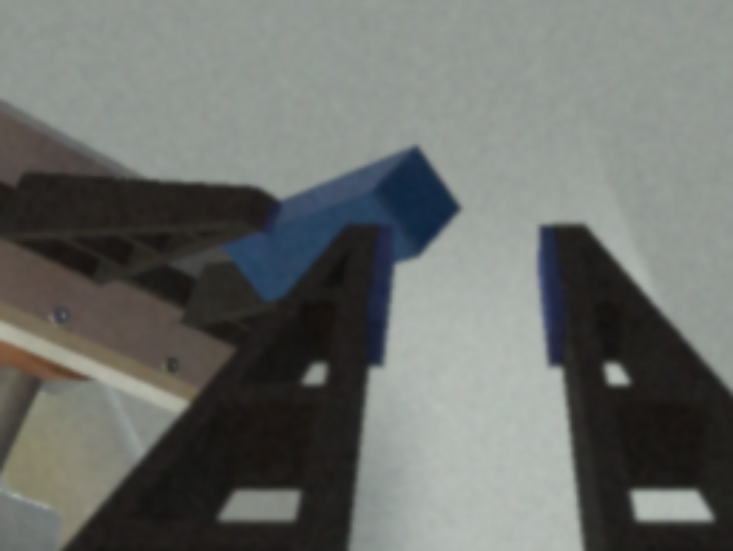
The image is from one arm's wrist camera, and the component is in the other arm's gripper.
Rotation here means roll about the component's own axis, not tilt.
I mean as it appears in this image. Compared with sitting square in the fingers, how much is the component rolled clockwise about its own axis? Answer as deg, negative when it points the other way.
25

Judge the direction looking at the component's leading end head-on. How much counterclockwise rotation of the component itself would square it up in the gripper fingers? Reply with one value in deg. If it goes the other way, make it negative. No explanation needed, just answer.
25

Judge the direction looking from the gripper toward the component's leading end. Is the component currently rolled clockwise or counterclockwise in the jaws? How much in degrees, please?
Counterclockwise, 25°

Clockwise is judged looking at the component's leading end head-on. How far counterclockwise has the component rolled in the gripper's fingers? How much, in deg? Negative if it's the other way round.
-25
